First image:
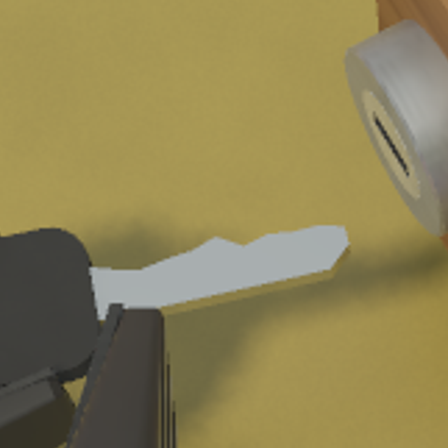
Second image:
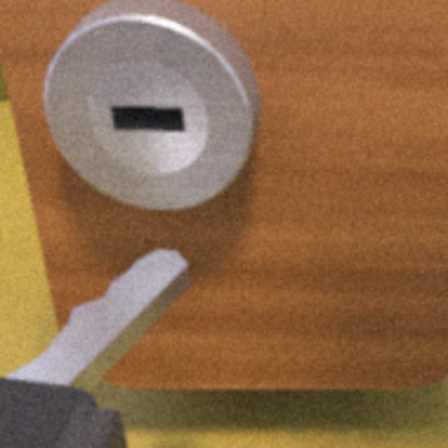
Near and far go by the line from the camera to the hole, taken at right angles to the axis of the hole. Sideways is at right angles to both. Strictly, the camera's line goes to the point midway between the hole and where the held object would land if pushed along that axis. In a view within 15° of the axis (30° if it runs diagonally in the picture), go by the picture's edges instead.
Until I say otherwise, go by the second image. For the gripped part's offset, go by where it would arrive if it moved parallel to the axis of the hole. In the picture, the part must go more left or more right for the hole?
More left

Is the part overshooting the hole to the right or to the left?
right

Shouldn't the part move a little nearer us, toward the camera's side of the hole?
Yes

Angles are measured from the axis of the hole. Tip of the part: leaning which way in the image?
Right

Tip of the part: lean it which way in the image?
Left

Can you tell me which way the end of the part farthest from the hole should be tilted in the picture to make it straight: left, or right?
Right
